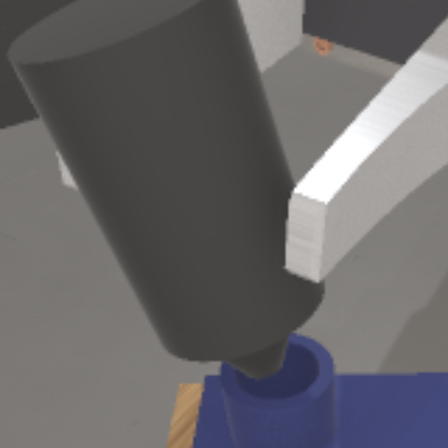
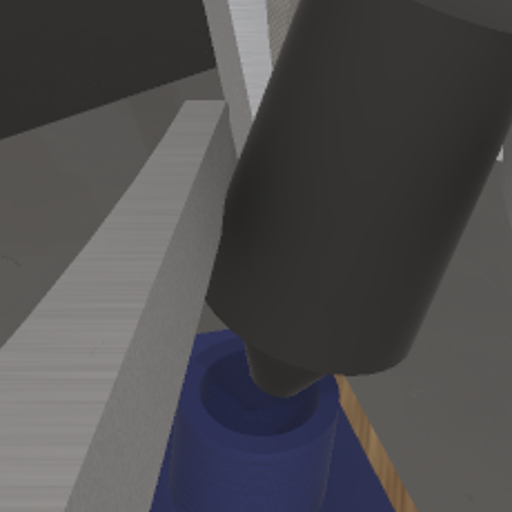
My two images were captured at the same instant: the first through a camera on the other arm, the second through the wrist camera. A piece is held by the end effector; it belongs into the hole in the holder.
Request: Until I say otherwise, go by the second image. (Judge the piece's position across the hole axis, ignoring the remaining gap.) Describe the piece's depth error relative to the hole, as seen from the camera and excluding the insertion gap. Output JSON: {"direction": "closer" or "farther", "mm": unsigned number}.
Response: {"direction": "farther", "mm": 1.4}
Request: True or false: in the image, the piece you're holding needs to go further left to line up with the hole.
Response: True
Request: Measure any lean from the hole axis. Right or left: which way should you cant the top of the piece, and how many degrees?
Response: Left, 13 degrees
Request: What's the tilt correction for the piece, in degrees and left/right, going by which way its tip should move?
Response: 13° right
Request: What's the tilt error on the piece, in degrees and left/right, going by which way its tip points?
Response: 13° left
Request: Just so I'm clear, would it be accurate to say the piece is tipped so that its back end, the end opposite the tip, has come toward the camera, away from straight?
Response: No
